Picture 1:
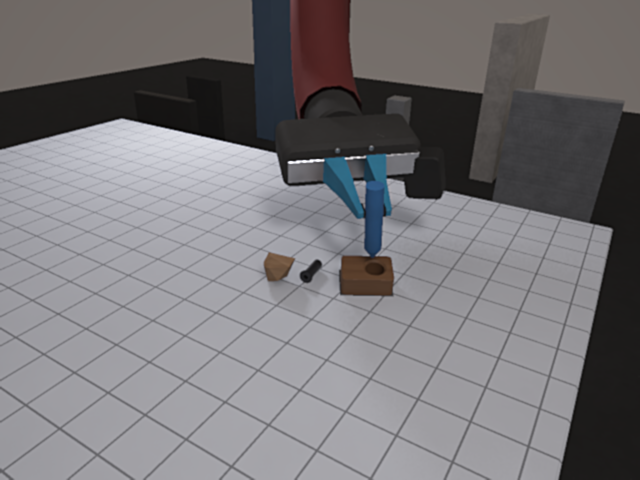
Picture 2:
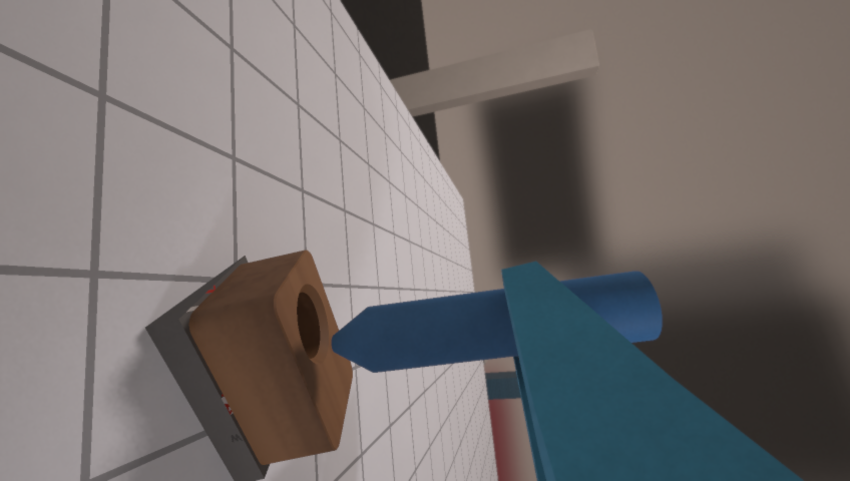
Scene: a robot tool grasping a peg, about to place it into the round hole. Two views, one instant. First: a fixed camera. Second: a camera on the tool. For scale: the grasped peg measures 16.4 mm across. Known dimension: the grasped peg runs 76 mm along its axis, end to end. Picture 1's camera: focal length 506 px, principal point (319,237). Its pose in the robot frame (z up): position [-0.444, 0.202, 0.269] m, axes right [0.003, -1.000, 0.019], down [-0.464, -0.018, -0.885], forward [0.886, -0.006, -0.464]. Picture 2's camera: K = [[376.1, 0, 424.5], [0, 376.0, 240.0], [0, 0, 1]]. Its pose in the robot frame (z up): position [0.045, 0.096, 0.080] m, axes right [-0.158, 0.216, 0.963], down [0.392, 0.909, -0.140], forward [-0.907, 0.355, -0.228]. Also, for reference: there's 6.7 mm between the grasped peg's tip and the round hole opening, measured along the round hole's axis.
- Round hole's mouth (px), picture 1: (374,267)
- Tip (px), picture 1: (372,256)
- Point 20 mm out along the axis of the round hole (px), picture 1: (376,251)
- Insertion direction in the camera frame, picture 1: [-0.02, 0.77, 0.64]
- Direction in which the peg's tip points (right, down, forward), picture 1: [0.03, 0.81, 0.58]
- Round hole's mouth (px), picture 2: (314,323)
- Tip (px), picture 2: (334,343)
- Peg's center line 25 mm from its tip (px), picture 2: (430,331)
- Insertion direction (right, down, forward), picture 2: [-0.98, 0.22, 0.04]
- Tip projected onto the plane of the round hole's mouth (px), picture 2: (309,349)
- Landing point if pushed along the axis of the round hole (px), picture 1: (371,261)
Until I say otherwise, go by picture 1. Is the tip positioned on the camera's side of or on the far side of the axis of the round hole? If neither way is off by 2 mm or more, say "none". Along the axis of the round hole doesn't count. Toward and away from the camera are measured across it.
Far side
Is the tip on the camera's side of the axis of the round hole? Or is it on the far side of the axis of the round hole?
Far side
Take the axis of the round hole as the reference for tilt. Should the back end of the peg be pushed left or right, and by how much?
Right, 4°
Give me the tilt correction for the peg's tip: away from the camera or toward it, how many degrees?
Away from the camera, 3°
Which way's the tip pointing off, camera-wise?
Toward the camera.
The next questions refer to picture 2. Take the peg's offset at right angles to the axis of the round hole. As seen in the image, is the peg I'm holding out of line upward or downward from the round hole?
downward
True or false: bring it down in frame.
False
